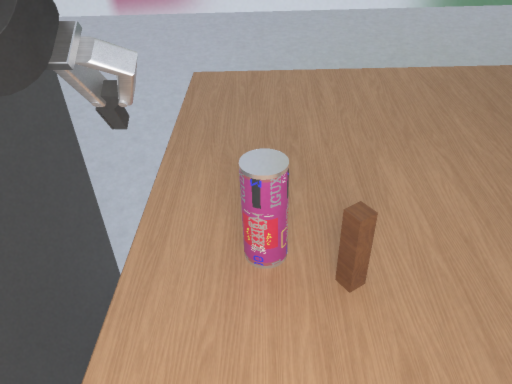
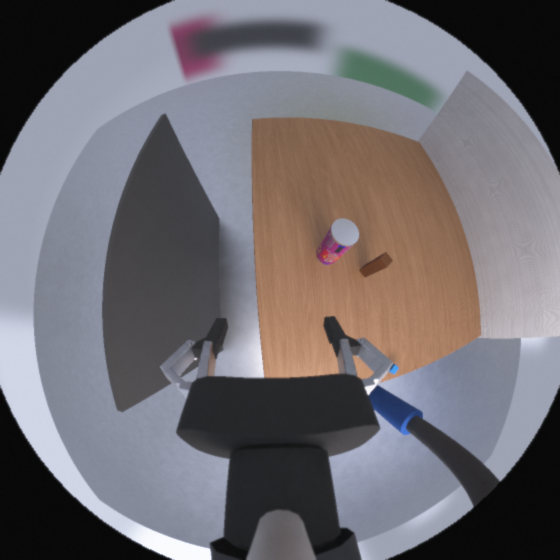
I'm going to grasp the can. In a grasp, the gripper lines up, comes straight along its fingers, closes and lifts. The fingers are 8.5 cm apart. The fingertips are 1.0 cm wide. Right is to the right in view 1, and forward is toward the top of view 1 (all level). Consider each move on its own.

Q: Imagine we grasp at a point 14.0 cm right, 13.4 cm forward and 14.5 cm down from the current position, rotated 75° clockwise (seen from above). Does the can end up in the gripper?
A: Yes

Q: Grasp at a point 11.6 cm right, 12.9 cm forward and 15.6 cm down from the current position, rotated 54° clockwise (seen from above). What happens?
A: It slips out as the fingers close.

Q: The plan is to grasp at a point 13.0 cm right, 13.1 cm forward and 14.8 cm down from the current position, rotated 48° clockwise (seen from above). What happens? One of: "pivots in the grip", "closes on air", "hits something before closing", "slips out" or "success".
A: success

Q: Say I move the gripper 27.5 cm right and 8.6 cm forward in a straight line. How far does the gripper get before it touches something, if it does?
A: All the way
